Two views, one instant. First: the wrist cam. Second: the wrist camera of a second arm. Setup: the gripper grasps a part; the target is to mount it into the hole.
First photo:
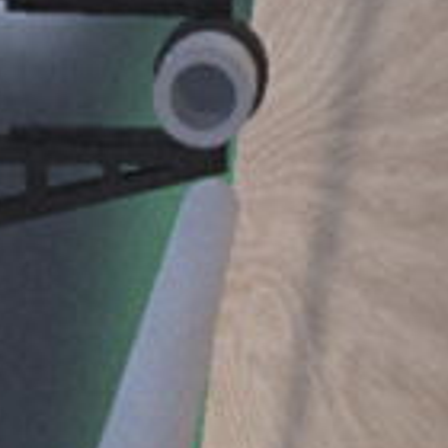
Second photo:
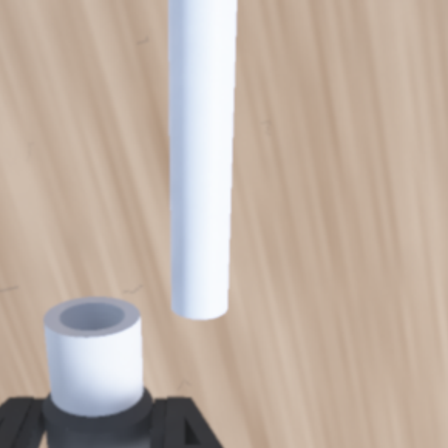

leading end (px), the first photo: (211, 207)
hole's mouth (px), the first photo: (202, 97)
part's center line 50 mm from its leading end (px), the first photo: (179, 325)
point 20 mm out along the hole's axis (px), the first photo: (190, 127)
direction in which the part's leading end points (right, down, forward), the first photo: [0.04, -0.38, 0.92]
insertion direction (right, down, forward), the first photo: [0.04, -0.38, 0.92]
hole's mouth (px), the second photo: (92, 316)
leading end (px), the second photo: (199, 307)
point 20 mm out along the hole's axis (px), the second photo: (82, 175)
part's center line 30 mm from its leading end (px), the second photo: (201, 85)
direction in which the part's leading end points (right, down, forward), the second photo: [0.00, 0.87, 0.49]
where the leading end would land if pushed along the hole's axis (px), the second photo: (199, 311)
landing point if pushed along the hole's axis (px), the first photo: (211, 206)
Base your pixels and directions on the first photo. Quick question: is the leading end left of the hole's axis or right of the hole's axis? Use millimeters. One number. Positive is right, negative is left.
+1.1
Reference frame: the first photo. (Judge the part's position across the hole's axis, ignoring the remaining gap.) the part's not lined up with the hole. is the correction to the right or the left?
to the left
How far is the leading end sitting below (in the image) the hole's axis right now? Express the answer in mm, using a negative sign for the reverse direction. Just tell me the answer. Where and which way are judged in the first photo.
+15.3
